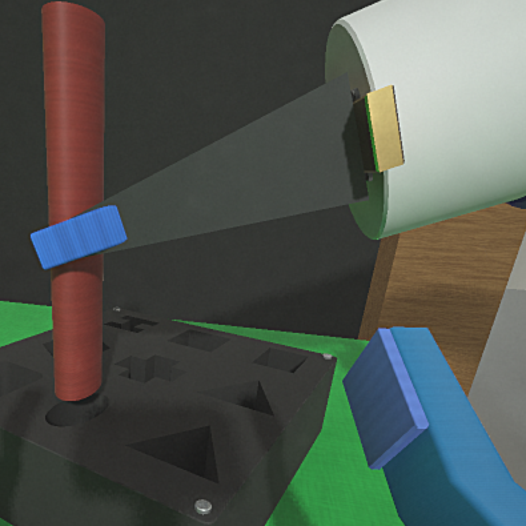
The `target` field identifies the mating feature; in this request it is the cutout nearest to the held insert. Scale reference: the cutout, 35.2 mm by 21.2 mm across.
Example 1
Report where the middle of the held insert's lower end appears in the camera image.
(79, 384)
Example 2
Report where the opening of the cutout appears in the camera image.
(78, 408)
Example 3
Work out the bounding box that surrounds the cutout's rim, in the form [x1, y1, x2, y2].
[45, 393, 109, 426]
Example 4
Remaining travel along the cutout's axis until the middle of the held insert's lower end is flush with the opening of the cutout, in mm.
9.7 mm
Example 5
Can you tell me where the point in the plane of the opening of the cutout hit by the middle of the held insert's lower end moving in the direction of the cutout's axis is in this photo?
(79, 403)
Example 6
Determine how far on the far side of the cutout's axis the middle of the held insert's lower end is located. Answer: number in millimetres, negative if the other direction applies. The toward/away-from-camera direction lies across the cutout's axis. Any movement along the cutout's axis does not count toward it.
4.6
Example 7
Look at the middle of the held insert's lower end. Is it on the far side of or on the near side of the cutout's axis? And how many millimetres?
far side, 4.6 mm
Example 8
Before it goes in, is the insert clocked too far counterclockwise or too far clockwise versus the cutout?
counterclockwise
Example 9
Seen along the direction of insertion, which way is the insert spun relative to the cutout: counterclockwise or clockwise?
It's spun counterclockwise.
